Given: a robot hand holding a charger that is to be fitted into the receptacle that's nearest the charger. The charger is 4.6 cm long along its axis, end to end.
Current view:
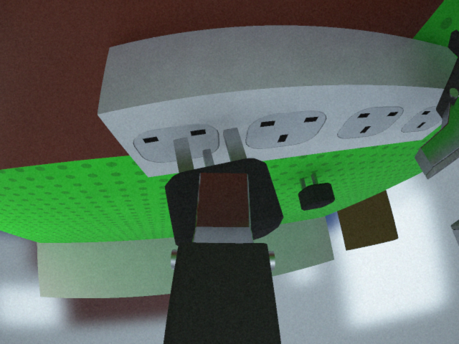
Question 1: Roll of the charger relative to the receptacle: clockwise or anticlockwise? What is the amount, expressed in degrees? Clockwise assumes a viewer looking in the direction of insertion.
2.7° clockwise
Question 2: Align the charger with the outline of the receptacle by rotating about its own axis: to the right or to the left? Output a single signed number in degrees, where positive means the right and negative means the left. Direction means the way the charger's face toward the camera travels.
-2.7
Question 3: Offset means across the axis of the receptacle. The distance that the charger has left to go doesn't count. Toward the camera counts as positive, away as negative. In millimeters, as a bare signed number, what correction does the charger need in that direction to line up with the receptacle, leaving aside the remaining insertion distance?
-3.1
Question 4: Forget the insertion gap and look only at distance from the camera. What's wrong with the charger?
Too close to the camera.
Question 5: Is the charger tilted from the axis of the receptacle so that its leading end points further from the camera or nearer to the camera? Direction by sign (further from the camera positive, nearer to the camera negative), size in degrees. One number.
1.6
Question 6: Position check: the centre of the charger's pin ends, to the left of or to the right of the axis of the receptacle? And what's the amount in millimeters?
13.5 mm right
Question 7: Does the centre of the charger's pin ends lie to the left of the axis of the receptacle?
no
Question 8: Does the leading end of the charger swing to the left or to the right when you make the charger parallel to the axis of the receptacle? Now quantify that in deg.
5.3° right
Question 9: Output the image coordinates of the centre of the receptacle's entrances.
(177, 145)
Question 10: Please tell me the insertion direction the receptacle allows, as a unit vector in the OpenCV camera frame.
[-0.16, -0.93, 0.34]
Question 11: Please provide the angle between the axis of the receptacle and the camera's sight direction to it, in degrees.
62.3
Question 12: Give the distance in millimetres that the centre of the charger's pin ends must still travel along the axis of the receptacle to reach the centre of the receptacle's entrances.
3.2 mm
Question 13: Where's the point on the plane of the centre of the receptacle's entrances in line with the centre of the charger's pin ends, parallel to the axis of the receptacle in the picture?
(205, 139)
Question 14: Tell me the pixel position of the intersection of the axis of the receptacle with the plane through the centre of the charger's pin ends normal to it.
(178, 151)
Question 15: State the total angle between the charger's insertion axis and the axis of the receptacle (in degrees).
5.5
